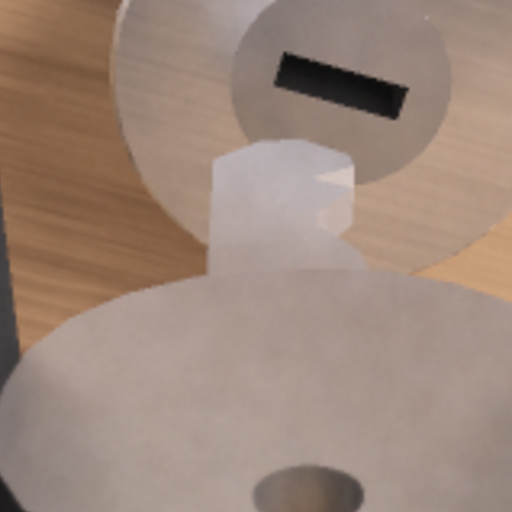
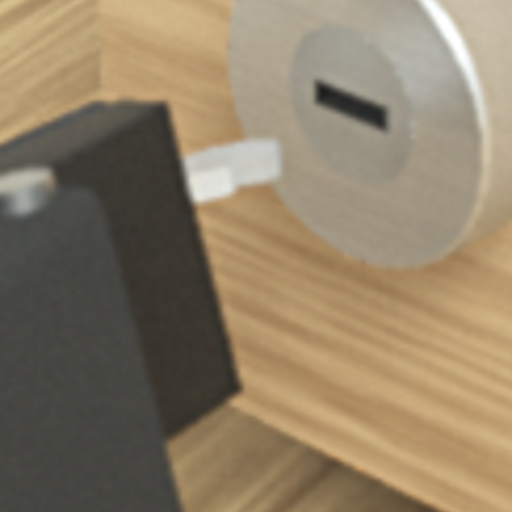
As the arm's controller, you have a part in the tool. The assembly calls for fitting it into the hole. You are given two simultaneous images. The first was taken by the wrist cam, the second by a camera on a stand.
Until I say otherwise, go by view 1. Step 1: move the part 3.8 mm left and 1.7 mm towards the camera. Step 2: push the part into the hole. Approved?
No. That move goes the wrong way. Swing the part's rear end 4.8° away from the camera, pivoting on its leading end. Turn it 17.9° clockwise, as seen from its rear end. Move the part 3.8 mm right and 1.7 mm towards the camera. Then slide it straight in.
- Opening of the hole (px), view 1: [340, 86]
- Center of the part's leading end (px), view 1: [282, 157]
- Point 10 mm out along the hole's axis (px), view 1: [346, 152]
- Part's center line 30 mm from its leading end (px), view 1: [299, 404]
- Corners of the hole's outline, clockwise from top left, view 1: [283, 51], [408, 87], [396, 120], [272, 85]
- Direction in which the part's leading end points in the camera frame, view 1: [-0.03, -0.39, 0.92]
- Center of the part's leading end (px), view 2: [269, 152]
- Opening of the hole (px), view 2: [351, 105]
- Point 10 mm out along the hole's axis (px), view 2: [267, 146]
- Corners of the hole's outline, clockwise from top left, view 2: [314, 78], [388, 107], [388, 133], [314, 103]
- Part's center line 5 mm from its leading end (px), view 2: [227, 168]
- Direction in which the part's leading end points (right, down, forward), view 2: [0.65, -0.24, 0.72]
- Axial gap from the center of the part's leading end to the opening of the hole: 6.7 mm
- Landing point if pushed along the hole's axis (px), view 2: [325, 125]
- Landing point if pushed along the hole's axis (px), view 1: [282, 113]
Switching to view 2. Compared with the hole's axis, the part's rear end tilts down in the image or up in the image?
Up
